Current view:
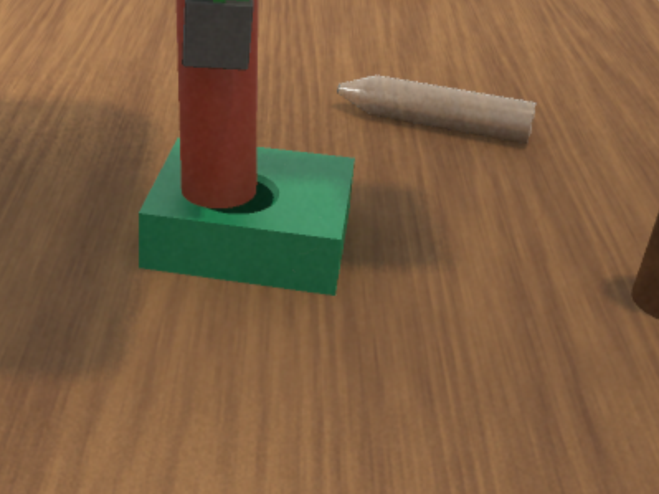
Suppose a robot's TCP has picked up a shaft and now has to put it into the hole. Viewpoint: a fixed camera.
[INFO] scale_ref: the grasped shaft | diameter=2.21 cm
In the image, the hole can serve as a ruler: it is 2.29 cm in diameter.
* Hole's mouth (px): [235, 191]
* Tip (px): [218, 189]
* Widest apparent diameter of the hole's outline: 78 px
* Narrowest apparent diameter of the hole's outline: 39 px
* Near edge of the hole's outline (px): [234, 211]
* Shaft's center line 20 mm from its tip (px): [218, 128]
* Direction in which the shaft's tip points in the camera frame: [0.02, 0.89, 0.46]

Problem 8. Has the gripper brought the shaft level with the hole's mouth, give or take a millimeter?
Yes
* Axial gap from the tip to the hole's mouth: 0.6 mm
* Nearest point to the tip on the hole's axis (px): [235, 189]
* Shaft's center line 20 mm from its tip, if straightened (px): [220, 128]
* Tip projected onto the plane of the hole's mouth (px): [218, 190]
